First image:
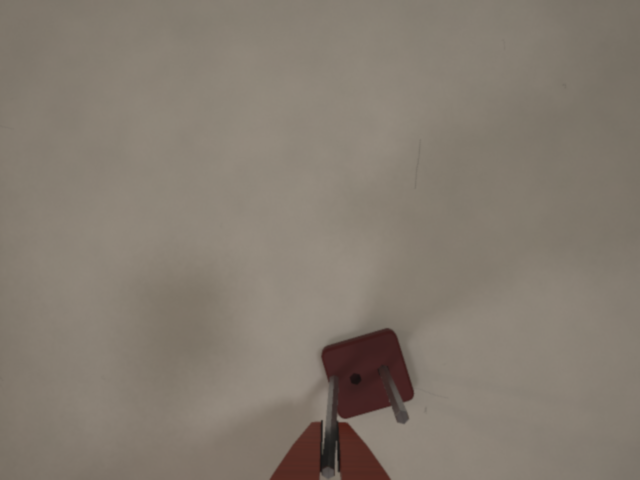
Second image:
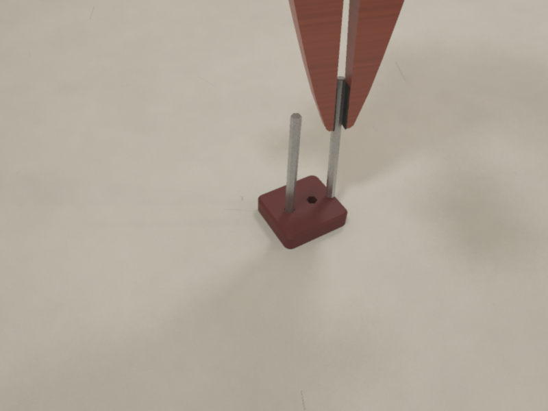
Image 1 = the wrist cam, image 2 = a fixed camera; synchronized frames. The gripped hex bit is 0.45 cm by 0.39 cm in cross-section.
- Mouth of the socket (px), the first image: (355, 378)
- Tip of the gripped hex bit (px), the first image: (334, 379)
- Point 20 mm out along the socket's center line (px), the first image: (357, 393)
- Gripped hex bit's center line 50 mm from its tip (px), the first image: (329, 451)
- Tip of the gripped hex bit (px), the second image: (330, 195)
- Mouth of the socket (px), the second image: (311, 199)
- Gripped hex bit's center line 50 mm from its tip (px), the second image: (338, 100)
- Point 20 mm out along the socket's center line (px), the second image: (315, 169)
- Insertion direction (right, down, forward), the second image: [-0.02, 0.67, 0.74]
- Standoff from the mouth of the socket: 0 mm
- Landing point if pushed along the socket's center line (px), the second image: (330, 196)
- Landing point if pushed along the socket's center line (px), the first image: (334, 379)
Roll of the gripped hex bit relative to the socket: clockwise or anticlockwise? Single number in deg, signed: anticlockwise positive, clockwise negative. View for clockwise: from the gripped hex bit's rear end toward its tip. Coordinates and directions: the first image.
-17.1
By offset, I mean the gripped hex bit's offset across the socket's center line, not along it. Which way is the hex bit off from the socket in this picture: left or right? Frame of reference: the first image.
left
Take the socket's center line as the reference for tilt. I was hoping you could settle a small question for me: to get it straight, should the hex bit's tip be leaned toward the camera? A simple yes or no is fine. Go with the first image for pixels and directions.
No
